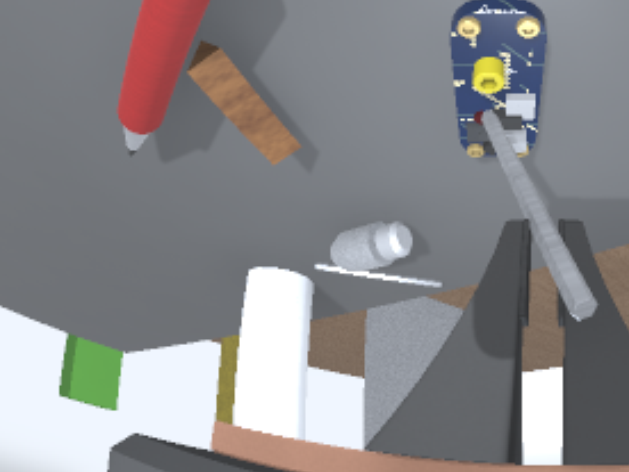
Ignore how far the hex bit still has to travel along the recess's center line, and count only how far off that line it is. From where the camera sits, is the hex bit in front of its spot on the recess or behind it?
behind
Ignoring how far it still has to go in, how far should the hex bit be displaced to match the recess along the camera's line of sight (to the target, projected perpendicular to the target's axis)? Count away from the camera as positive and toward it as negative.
-3.2 mm
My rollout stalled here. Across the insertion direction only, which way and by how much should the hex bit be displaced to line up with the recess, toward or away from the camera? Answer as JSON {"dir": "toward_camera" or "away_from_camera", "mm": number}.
{"dir": "toward_camera", "mm": 3.2}
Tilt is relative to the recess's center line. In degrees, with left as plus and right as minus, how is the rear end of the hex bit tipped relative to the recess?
-10°
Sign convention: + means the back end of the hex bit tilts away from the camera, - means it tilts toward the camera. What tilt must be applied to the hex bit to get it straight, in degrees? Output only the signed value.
+32
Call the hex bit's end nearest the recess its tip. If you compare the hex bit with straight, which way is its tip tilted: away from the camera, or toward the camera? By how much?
Away from the camera, 32 degrees
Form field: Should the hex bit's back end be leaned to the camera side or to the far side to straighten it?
The back end should be leaned 32° to the far side.
